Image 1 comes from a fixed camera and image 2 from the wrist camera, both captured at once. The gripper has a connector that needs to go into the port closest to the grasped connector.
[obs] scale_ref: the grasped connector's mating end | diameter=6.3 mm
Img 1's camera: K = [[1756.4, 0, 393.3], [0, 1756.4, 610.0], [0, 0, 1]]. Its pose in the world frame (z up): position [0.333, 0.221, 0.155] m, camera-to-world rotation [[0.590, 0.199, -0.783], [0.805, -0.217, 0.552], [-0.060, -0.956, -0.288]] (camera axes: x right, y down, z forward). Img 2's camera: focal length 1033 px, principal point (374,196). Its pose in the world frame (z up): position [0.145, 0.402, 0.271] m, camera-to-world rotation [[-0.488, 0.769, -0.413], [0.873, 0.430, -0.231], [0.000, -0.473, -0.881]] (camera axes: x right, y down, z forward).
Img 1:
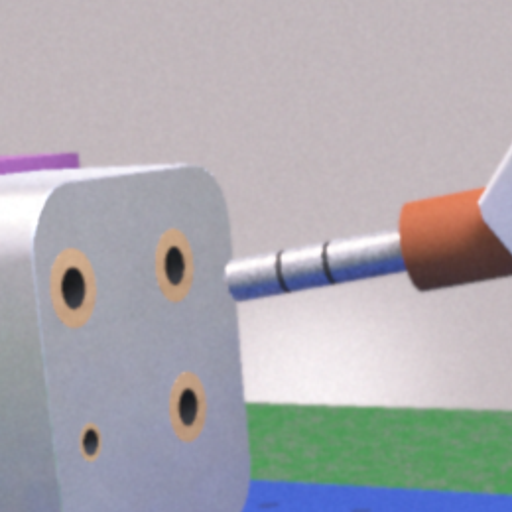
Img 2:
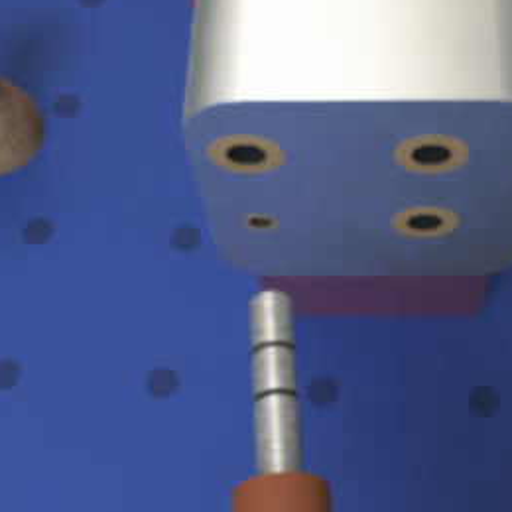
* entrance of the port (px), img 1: (73,288)
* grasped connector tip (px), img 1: (230,282)
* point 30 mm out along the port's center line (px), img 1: (242,286)
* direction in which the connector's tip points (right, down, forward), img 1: [-0.93, 0.10, 0.35]
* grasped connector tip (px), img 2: (270,298)
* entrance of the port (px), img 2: (246,154)
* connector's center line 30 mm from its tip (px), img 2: (281,491)
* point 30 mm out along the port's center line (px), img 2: (234,329)
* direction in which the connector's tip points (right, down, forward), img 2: [-0.11, -0.80, 0.59]
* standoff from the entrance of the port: 25.0 mm
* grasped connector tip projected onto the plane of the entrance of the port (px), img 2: (277,154)
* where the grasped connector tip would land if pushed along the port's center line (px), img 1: (91,283)
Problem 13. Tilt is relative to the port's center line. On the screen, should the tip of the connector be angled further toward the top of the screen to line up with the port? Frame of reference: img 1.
Yes
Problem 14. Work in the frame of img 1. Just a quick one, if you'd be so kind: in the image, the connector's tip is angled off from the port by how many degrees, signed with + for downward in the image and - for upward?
+9°
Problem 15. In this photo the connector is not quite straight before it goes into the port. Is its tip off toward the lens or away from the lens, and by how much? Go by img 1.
Toward the lens, 5°
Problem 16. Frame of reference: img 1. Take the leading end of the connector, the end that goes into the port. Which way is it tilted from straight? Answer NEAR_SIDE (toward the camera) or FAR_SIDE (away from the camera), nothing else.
NEAR_SIDE
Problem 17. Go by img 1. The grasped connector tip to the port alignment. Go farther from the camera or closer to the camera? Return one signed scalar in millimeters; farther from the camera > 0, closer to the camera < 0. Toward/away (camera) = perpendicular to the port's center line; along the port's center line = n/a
-5.1
